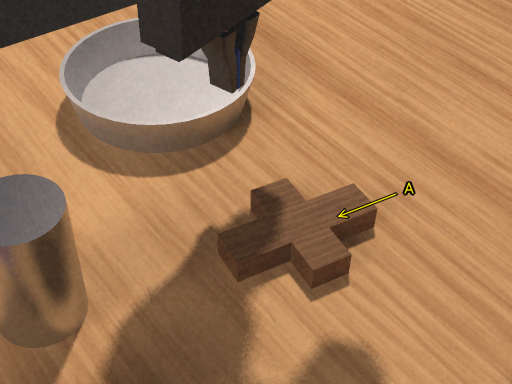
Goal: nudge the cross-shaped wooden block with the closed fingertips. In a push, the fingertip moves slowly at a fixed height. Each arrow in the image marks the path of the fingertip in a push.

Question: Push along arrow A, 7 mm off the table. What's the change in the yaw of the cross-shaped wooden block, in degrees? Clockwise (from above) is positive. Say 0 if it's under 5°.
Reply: 0
